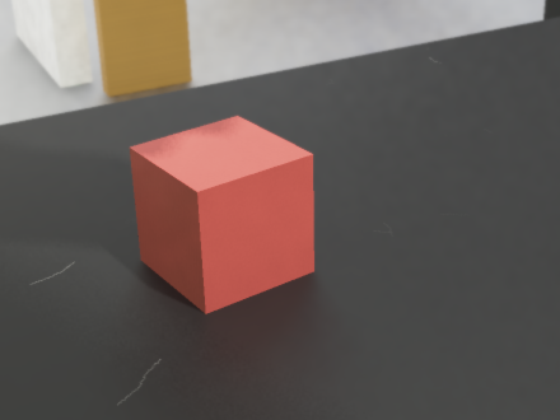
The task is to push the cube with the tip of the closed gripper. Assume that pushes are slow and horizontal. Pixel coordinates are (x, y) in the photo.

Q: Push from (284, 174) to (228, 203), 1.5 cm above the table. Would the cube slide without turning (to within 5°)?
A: No.
